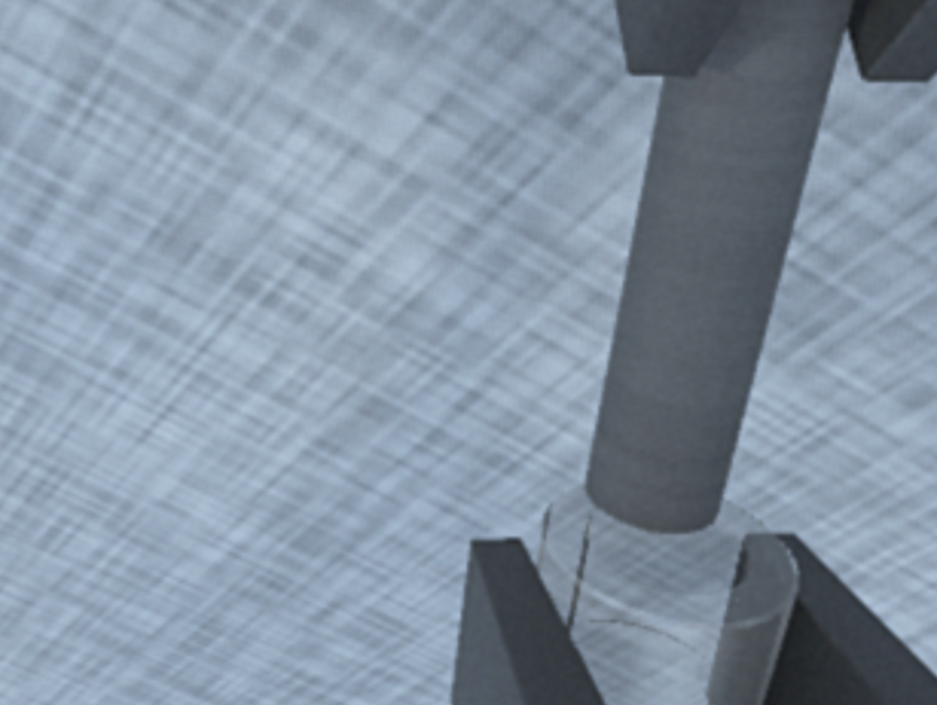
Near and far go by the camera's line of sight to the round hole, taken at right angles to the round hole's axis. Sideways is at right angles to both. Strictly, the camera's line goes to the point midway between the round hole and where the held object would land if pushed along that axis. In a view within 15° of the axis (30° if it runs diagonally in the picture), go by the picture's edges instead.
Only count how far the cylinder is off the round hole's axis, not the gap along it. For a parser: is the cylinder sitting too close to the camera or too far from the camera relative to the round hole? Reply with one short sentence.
It is too far from the camera.
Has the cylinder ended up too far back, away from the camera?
Yes
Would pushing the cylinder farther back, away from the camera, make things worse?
Yes
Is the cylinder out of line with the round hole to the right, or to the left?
left
